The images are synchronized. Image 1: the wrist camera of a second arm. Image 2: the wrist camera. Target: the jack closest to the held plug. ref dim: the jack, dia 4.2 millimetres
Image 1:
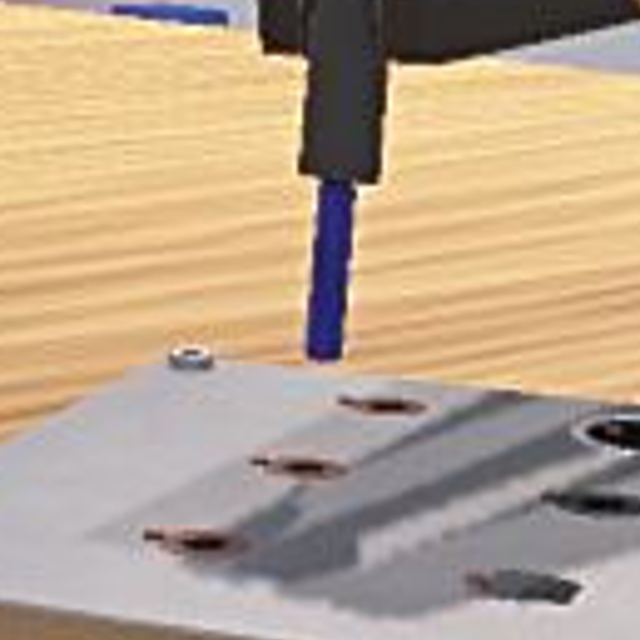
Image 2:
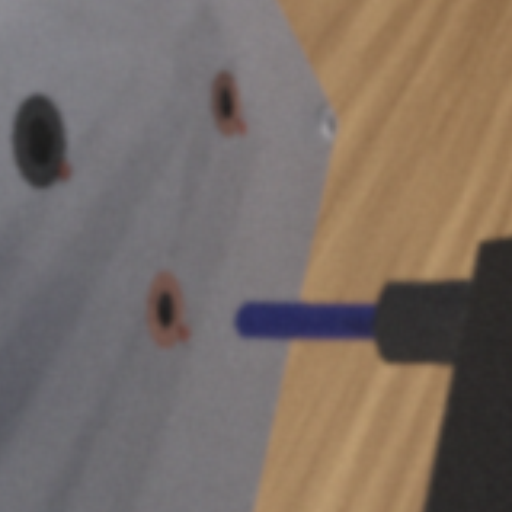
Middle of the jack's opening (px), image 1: (305, 468)
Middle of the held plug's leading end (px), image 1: (322, 361)
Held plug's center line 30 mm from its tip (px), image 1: (348, 61)
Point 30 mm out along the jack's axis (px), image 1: (307, 164)
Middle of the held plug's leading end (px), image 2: (240, 320)
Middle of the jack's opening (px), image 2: (165, 309)
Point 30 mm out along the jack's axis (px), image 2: (421, 287)
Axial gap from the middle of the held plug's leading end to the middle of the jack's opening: 10.1 mm
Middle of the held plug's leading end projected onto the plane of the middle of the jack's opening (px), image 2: (155, 327)
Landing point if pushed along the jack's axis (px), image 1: (321, 463)
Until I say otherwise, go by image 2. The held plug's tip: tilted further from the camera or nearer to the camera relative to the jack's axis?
Further
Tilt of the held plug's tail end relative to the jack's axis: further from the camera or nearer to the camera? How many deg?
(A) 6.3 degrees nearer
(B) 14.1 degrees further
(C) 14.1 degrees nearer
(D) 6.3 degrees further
A
